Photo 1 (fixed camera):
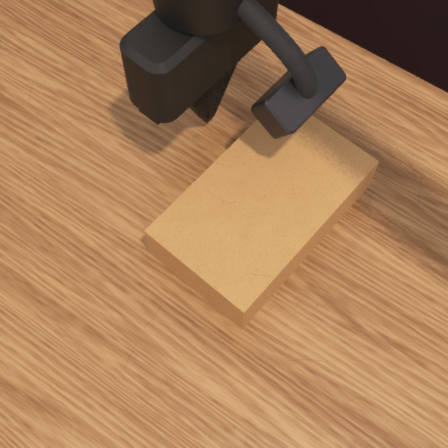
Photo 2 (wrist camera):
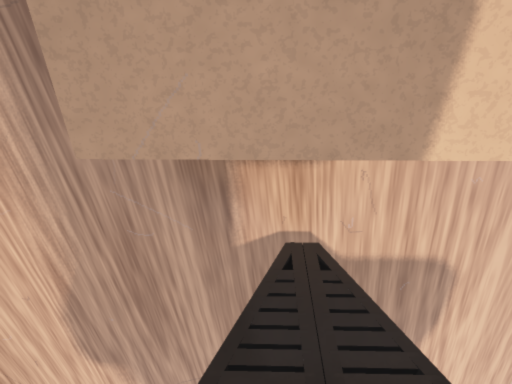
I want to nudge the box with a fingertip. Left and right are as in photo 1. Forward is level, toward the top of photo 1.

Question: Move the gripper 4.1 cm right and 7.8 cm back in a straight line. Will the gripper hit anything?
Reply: Yes
